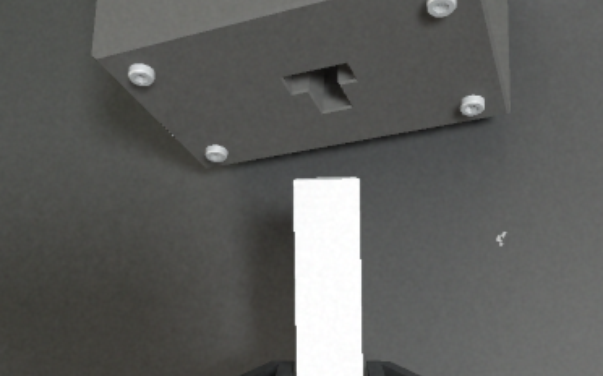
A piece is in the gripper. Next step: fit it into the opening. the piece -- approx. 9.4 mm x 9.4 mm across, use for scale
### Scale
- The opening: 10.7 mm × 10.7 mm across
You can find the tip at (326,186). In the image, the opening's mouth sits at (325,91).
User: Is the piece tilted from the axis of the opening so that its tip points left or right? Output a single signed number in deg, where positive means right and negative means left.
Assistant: -3
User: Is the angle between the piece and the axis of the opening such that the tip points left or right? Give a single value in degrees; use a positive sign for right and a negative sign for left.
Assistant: -3
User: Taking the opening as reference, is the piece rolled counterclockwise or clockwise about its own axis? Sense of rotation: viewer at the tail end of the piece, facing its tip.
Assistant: clockwise
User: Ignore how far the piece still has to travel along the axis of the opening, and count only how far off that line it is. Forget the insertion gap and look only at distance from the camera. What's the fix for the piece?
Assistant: Move it away from the camera.
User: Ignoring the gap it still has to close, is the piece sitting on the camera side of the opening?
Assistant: Yes
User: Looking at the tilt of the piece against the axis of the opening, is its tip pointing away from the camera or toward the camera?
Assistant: toward
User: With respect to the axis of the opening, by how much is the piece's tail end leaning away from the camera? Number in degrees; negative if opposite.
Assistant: 12
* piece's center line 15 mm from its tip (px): (328,285)
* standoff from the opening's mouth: 19.2 mm
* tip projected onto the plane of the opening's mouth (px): (329,73)
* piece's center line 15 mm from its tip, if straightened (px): (323,279)
